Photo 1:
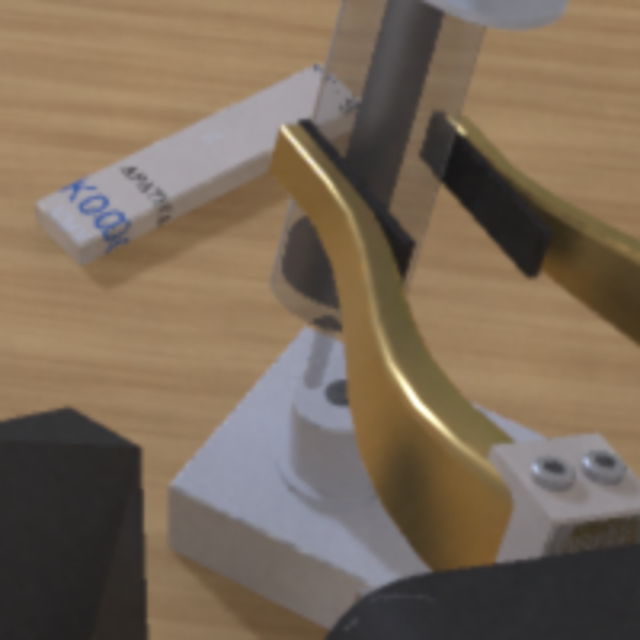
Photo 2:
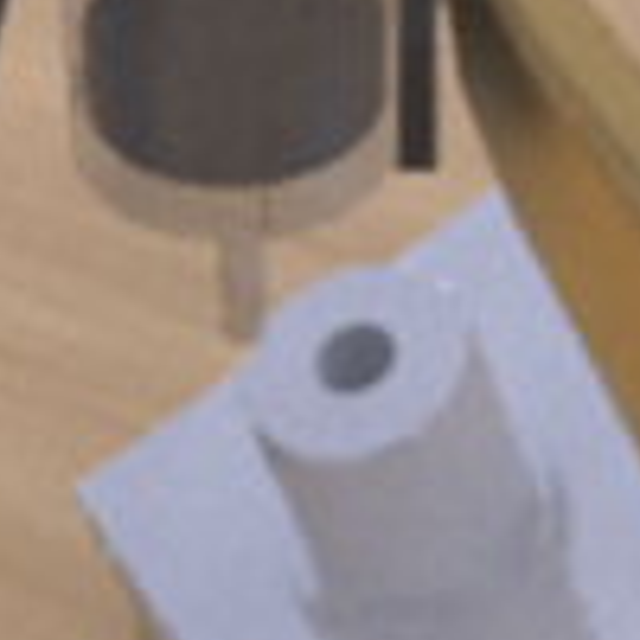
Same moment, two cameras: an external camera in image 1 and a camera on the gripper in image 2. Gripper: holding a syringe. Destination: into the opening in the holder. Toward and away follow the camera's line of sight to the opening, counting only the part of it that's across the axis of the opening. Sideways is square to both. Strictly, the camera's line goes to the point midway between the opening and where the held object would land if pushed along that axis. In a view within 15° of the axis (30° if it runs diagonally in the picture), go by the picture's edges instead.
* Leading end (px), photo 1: [311, 384]
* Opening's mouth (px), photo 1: [342, 393]
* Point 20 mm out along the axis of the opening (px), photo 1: [348, 311]
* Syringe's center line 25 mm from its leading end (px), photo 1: [346, 259]
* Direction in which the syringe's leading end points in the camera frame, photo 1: [-0.19, 0.74, 0.64]
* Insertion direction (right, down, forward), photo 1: [0.01, 0.59, 0.80]
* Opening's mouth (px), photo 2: [355, 357]
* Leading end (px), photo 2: [243, 330]
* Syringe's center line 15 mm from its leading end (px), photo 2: [238, 166]
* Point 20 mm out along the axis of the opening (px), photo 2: [275, 172]
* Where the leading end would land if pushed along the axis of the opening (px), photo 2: [267, 384]
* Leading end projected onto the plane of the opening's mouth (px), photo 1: [310, 408]
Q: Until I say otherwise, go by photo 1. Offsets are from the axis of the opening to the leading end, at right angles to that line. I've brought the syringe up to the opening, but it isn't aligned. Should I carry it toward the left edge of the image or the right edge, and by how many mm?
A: The right edge, 5 mm
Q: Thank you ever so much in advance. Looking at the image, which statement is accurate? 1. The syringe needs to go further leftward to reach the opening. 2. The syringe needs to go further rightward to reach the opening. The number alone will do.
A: 2
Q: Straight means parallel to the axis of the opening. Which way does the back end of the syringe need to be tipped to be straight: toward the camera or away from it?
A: The back end needs to be tipped toward the camera.
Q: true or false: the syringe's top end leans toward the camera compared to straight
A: false
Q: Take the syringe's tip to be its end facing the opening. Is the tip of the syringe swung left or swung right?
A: It's swung left.
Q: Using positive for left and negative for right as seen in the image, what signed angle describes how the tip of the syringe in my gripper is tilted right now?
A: 10°
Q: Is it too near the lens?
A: Yes
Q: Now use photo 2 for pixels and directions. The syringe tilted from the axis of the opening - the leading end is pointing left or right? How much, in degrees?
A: 17 deg left
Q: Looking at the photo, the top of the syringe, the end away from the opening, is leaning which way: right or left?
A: right
